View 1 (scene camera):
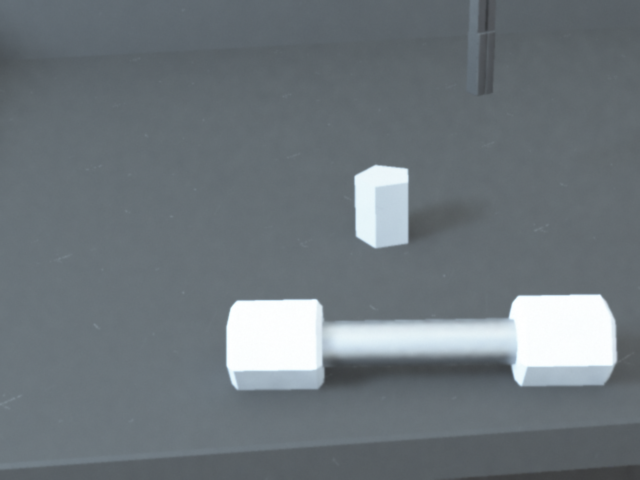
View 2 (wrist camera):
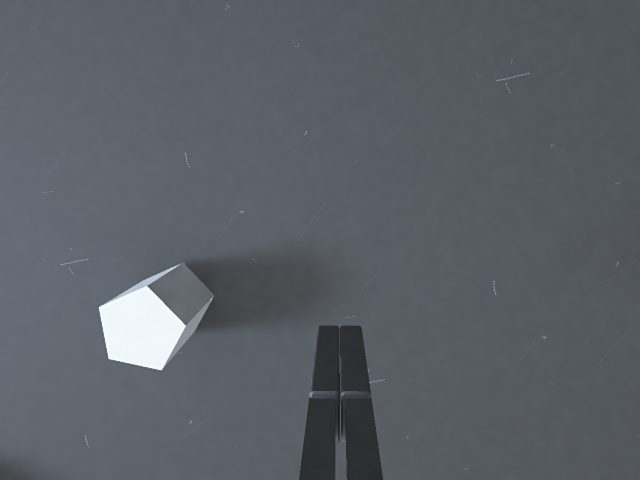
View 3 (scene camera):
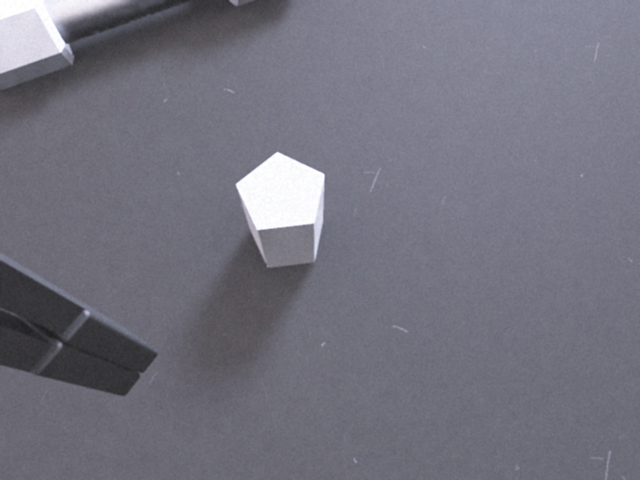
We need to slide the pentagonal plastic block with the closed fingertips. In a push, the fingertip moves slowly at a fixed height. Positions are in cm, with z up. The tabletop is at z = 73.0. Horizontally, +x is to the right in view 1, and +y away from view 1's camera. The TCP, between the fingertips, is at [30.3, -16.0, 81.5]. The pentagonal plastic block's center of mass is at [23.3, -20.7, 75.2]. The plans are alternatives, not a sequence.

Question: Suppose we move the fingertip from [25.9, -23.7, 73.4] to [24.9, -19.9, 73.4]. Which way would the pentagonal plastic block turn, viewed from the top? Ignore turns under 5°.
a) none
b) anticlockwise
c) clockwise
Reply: b

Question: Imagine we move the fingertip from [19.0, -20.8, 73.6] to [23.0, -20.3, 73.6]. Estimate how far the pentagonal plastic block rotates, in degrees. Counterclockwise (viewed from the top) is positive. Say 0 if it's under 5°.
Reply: -17

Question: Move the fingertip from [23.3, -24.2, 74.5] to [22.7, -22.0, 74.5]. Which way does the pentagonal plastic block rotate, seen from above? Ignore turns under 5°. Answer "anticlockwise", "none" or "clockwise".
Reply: clockwise

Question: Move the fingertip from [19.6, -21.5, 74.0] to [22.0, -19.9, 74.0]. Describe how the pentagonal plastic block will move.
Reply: It slides, and turns clockwise by about 25° (seen from above).

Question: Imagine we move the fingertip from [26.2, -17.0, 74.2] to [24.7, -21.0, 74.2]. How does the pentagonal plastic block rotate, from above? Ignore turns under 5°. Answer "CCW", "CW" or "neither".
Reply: CW

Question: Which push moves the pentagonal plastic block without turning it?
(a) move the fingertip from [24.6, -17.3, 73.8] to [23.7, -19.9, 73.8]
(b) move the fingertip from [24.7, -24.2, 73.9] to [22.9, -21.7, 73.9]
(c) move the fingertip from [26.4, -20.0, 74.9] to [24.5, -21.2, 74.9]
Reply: (a)
